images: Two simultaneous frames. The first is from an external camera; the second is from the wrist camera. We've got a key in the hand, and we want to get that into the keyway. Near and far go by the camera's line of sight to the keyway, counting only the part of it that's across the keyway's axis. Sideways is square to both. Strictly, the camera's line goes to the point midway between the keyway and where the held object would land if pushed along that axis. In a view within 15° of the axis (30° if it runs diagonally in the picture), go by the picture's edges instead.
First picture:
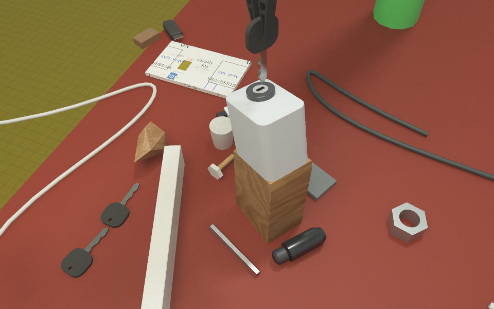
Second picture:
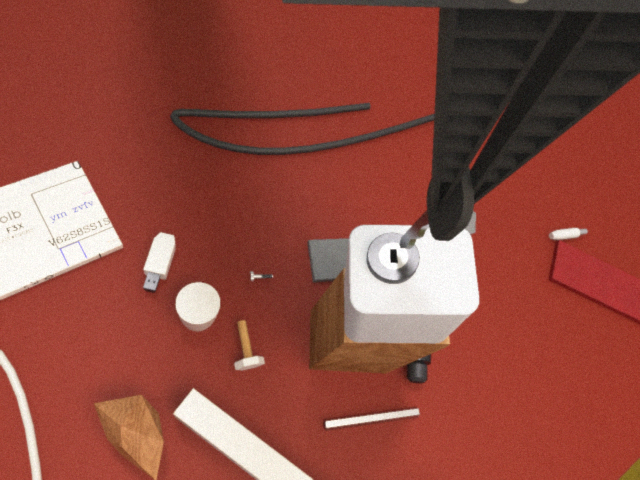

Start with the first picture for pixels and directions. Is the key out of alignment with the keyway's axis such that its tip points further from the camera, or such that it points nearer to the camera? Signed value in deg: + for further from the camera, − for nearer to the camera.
12
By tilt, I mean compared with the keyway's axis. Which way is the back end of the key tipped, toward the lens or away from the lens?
Toward the lens
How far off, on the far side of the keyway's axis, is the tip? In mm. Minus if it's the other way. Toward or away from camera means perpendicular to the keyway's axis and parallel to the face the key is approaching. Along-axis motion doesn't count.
-1.8
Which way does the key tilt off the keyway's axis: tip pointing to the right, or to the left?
Left
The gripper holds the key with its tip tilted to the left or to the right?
The tip is tilted to the left.
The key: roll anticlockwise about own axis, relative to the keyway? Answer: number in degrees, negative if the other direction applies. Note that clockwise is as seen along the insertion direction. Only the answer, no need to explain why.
2
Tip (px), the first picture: (262,81)
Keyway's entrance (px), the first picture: (260,89)
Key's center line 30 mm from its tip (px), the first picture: (262,49)
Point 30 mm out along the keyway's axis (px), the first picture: (255,54)
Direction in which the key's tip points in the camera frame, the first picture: [0.03, 0.61, 0.79]
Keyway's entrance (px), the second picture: (393,255)
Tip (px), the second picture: (402,246)
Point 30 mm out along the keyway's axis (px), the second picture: (404,226)
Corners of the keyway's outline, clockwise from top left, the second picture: (389,248), (397,248), (397,263), (389,263)
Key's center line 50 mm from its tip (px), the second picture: (457,191)
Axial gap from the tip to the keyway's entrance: 7.7 mm
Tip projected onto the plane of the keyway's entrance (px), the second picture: (399,253)
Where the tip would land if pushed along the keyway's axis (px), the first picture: (263,89)
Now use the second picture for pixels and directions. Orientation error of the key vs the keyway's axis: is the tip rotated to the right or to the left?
Left
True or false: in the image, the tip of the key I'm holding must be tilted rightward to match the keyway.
True
